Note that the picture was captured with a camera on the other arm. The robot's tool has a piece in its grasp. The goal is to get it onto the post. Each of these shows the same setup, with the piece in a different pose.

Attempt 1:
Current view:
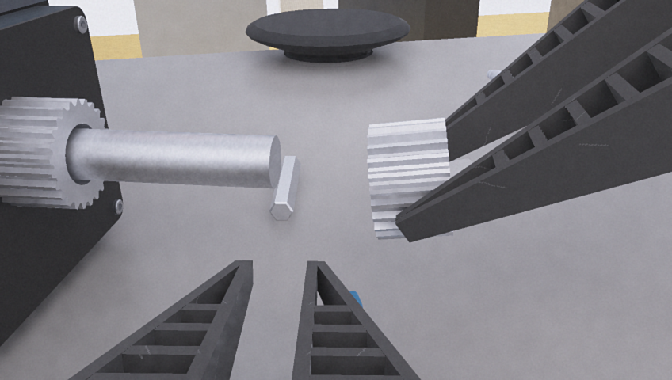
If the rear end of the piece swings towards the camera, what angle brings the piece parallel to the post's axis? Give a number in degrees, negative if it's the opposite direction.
-3

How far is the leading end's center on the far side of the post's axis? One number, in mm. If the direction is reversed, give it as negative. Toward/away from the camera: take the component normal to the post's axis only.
+2
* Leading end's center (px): (374, 181)
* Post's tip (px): (275, 162)
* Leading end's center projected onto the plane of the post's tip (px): (276, 177)

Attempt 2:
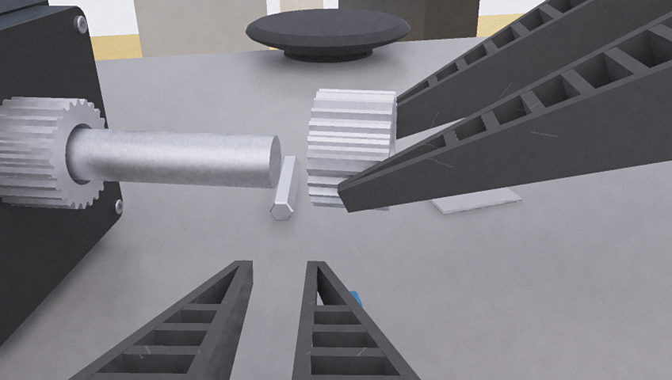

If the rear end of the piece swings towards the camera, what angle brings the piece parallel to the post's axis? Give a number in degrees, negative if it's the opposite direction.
-2

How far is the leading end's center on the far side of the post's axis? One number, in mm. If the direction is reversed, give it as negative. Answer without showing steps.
-1
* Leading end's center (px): (318, 147)
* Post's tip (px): (275, 162)
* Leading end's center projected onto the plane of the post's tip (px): (274, 146)

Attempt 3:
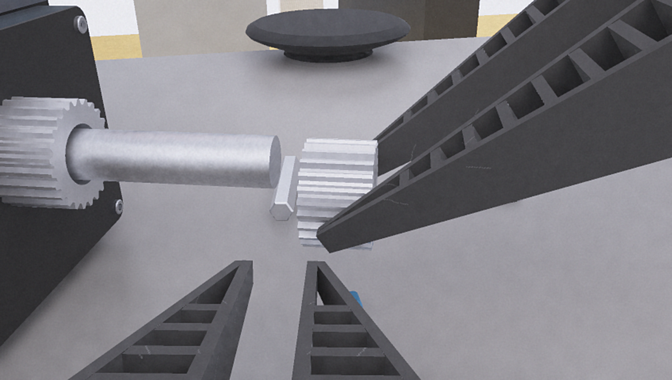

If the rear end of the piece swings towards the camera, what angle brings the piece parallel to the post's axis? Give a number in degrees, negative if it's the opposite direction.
0

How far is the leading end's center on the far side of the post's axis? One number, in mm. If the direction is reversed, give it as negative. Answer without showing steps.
+9
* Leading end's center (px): (306, 192)
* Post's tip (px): (275, 162)
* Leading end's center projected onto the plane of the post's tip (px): (282, 191)

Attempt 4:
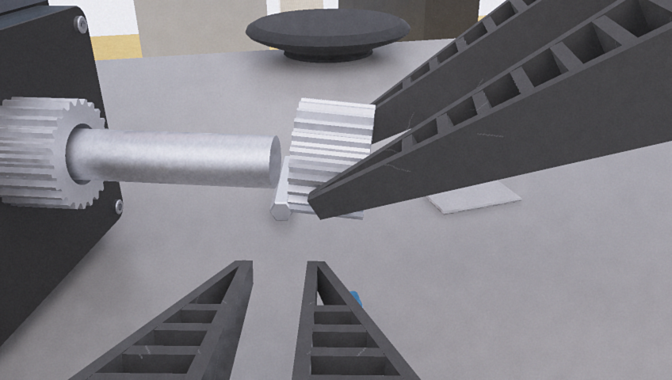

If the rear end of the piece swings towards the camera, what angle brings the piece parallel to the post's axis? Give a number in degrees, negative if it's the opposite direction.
+3

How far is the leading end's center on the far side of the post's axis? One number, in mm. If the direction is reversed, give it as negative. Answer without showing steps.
+1
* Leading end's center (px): (297, 155)
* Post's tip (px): (275, 162)
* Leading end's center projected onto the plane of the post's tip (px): (276, 154)

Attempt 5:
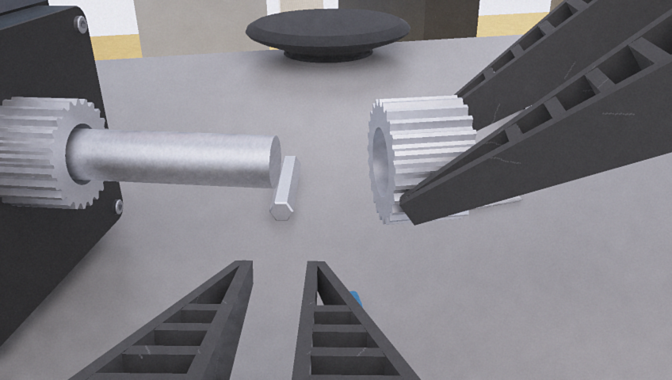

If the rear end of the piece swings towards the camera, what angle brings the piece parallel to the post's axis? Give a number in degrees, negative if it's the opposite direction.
+15

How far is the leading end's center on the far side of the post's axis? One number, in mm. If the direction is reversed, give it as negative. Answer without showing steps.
-9
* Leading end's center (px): (380, 162)
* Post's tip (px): (275, 162)
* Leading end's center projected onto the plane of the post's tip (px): (266, 157)

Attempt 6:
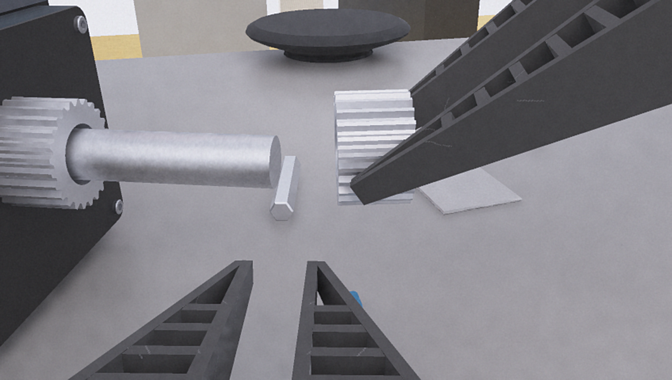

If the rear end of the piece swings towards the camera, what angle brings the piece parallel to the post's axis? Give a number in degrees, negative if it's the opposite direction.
+9

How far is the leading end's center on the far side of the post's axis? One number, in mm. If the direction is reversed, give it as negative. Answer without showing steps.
+3
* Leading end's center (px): (336, 148)
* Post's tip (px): (275, 162)
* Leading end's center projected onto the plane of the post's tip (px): (278, 146)
